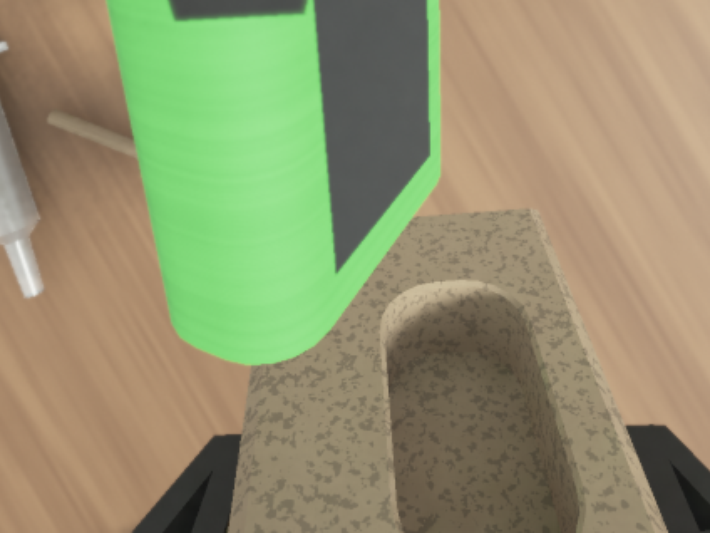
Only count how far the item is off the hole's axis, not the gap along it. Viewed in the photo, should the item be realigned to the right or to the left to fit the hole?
Right
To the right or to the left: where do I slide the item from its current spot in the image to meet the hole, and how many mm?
To the right, 14 mm
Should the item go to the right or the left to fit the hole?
It should go to the right.
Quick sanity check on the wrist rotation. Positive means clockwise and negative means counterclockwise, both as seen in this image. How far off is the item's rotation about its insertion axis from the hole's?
30°
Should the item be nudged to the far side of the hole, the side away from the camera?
Yes
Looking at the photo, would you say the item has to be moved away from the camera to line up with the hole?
Yes
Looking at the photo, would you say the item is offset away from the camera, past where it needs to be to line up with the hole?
No
